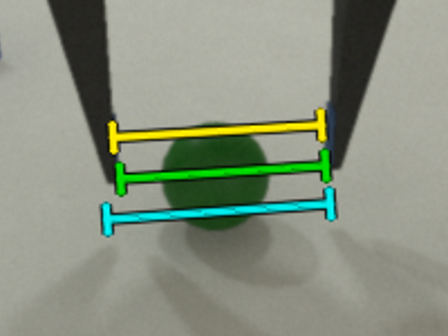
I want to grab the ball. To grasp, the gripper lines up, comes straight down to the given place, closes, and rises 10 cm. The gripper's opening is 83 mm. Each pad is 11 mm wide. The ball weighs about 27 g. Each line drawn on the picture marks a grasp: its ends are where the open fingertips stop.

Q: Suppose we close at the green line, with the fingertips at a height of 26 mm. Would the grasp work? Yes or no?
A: Yes
